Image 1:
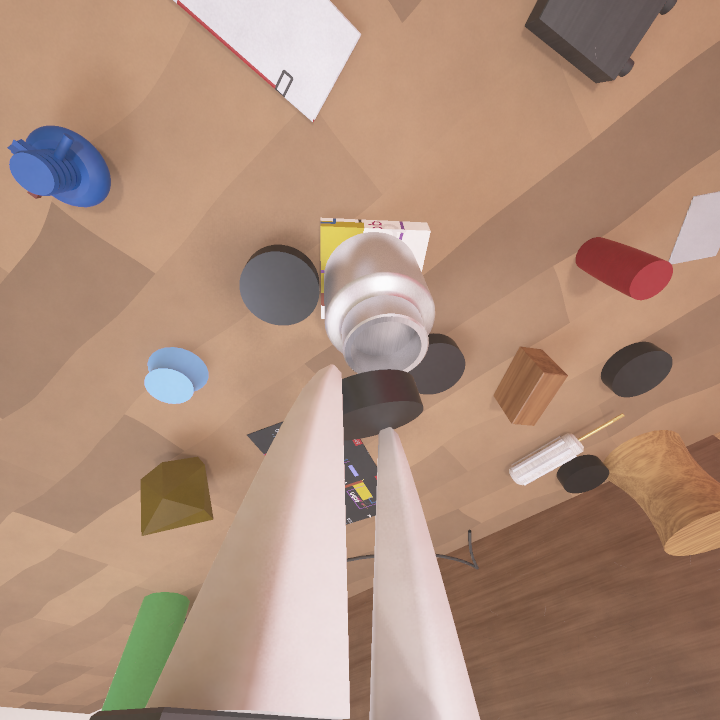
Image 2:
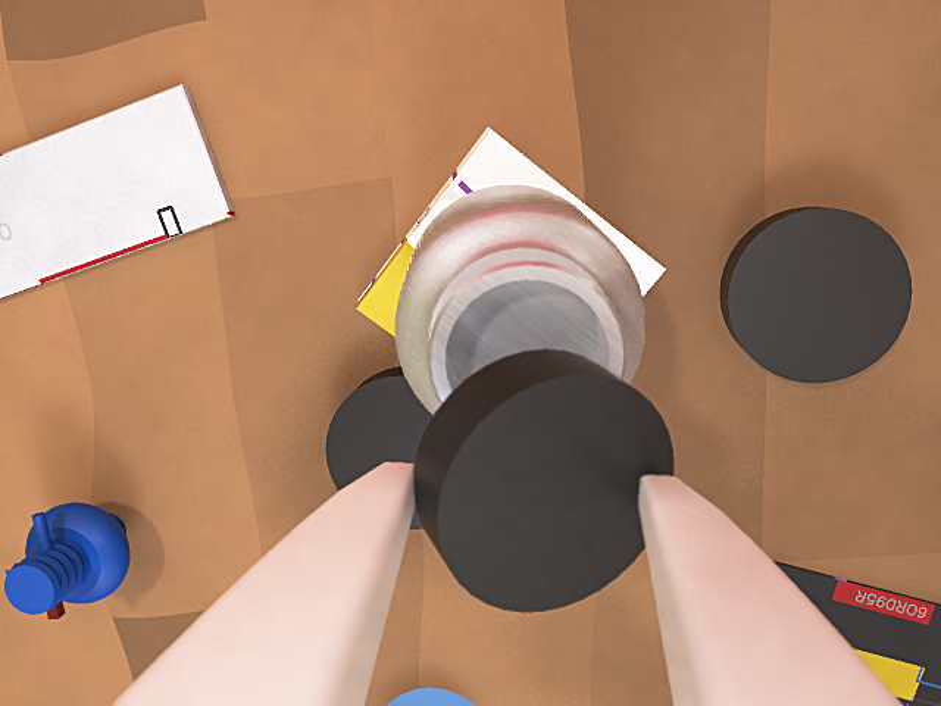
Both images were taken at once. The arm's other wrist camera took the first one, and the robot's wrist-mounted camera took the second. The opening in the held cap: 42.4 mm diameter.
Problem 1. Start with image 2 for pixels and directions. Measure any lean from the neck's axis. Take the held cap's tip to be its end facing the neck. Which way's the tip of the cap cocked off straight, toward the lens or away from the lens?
Toward
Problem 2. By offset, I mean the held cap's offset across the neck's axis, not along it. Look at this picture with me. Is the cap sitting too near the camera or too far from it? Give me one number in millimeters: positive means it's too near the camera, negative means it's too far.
-13.3 mm
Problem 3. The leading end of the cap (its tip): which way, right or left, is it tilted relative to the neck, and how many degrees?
Left, 20°
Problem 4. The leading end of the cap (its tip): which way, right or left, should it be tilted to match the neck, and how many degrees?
Right, 20°
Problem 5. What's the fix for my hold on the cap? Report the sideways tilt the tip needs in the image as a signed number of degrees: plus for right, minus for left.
20°
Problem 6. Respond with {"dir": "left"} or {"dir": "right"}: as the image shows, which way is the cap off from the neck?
{"dir": "left"}
